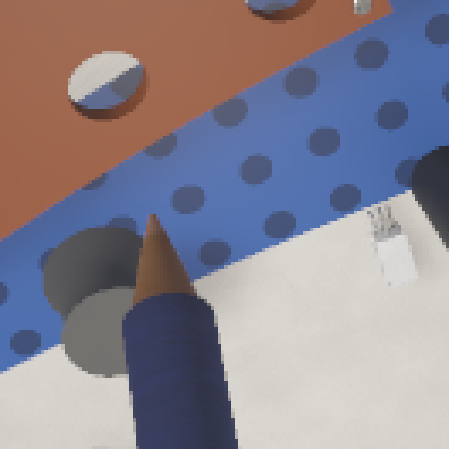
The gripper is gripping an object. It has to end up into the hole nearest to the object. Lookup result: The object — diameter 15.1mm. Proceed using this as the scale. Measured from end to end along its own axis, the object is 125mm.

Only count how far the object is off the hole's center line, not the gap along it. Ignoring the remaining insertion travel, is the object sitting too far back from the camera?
Yes.
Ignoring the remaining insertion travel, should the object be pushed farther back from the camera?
No.
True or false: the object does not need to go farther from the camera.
True
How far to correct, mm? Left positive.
-1.9 mm
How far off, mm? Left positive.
1.9 mm
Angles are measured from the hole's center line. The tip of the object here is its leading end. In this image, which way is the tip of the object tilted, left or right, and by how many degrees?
Right, 9.7 degrees
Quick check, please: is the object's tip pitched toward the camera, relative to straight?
Yes
